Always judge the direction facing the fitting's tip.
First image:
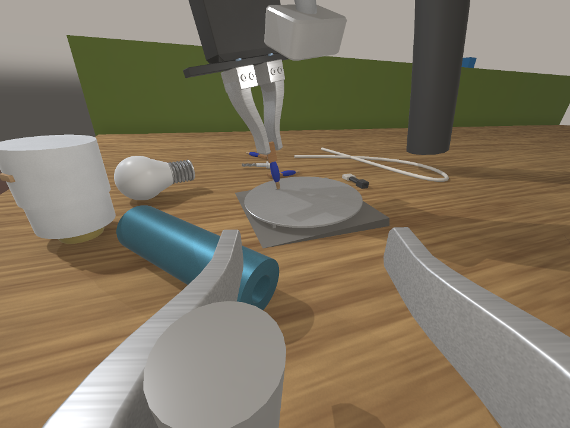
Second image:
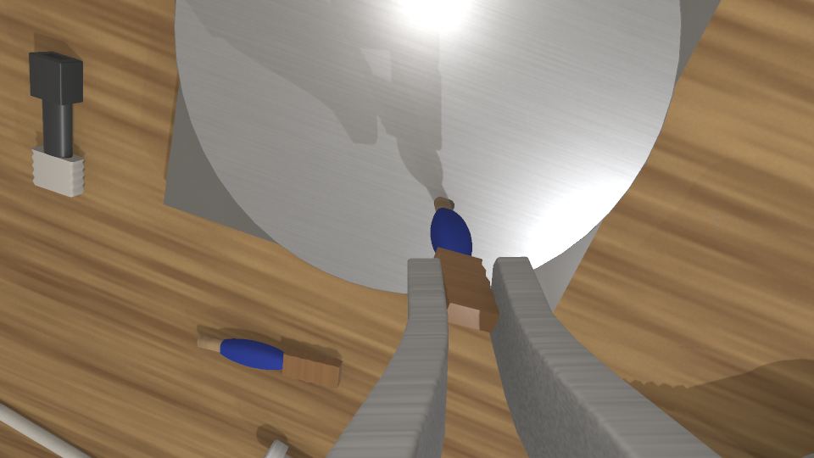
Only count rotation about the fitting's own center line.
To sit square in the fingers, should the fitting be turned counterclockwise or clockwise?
clockwise
